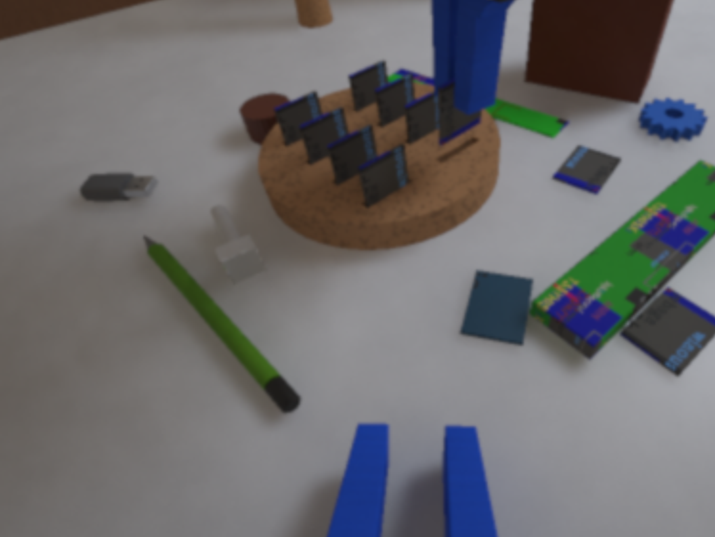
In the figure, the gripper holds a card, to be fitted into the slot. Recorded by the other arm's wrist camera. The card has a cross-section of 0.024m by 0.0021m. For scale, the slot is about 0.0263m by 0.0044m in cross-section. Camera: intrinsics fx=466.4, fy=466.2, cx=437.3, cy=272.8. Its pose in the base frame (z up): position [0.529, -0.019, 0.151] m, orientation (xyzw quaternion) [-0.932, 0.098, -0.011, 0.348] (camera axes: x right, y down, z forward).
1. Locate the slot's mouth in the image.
(457, 149)

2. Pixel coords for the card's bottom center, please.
(459, 133)

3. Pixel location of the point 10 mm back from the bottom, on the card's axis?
(460, 117)

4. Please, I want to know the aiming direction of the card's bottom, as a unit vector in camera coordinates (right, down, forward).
[0.01, 0.49, 0.87]

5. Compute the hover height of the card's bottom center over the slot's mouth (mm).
10.9

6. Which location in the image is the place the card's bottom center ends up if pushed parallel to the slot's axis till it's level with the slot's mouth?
(460, 153)

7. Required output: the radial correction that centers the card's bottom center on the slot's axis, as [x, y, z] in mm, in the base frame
[-0.5, 3.5, 0.0]

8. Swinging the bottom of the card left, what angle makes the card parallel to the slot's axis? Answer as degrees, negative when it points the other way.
-2

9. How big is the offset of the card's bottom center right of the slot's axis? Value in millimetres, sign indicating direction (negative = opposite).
1.2

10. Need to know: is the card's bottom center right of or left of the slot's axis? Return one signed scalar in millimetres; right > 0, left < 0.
1.2

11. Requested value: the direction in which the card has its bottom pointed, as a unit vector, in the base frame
[0.00, 0.20, -0.98]

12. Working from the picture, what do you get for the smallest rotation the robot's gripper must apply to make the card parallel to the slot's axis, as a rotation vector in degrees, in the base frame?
[-12, 0, 0]

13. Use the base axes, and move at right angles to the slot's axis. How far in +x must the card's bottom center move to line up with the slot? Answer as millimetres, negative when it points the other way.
-0.5

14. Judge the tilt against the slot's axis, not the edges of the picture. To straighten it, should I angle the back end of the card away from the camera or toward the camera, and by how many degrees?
Away from the camera, 11 degrees

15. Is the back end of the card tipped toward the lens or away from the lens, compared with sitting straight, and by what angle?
Toward the lens, 11°
